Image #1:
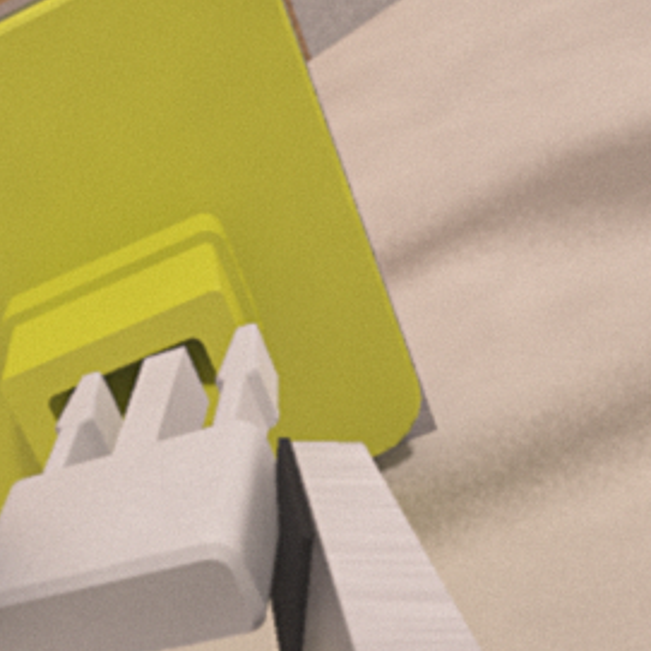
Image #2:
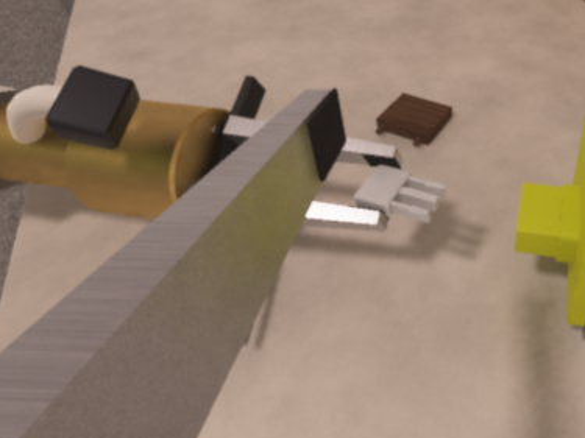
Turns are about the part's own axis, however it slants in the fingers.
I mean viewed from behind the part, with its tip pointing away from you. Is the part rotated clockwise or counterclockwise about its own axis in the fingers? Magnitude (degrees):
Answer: 25 degrees counterclockwise
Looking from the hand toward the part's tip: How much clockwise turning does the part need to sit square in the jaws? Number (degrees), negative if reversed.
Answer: 25
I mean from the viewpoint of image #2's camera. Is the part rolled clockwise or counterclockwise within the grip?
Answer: Clockwise
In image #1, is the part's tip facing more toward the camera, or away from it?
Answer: Away
